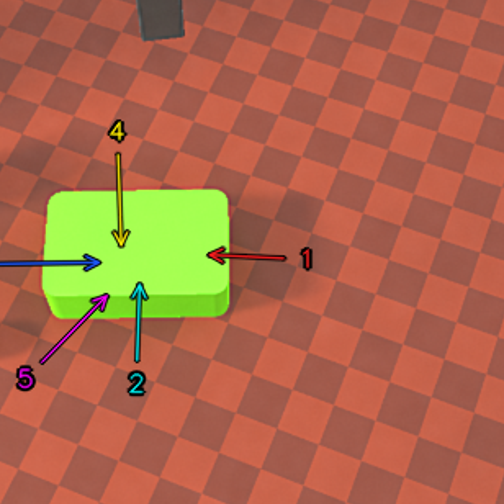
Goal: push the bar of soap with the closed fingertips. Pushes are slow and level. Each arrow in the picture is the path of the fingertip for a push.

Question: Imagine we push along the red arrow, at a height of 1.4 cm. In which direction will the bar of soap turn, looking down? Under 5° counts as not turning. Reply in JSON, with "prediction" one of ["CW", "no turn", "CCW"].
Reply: {"prediction": "no turn"}

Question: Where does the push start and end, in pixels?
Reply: From (283, 258) to (209, 254)
